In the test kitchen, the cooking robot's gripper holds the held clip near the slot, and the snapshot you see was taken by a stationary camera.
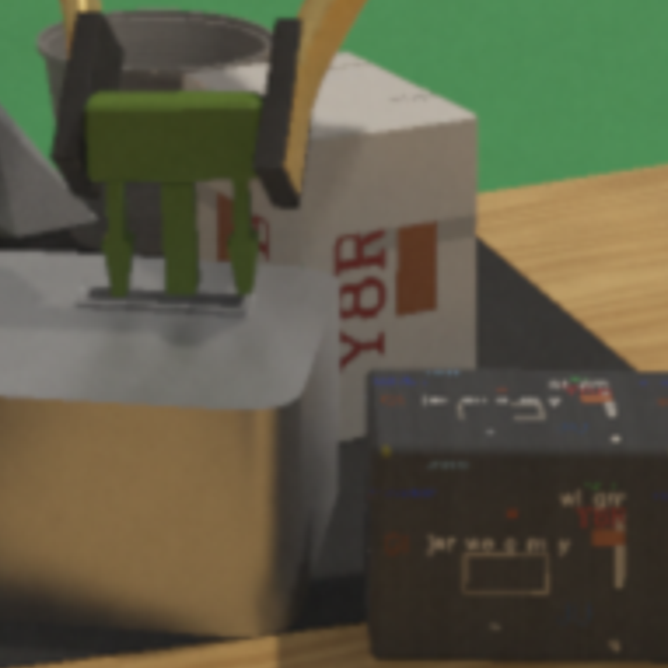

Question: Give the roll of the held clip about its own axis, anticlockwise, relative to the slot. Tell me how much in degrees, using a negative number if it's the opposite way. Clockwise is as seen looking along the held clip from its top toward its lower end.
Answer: 3.0

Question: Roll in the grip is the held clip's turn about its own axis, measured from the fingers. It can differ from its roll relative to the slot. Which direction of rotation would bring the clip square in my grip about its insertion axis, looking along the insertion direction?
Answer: Clockwise

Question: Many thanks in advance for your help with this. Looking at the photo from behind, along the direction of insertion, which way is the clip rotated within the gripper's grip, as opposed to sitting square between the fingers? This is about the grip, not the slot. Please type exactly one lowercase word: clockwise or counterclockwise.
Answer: counterclockwise

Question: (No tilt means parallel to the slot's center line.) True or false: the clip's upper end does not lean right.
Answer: true

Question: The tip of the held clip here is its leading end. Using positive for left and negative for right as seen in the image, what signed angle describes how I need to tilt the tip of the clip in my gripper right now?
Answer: 2.7°

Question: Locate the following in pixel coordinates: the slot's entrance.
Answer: [165, 297]

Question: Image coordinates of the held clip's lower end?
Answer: [183, 290]

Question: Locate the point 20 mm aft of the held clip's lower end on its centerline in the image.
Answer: [178, 192]

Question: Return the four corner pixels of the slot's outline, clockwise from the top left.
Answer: [91, 286], [246, 295], [240, 308], [84, 299]

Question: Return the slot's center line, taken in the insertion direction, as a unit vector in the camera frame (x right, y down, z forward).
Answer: [0.00, 1.00, 0.10]

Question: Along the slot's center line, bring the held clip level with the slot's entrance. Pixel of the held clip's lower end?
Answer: [183, 306]
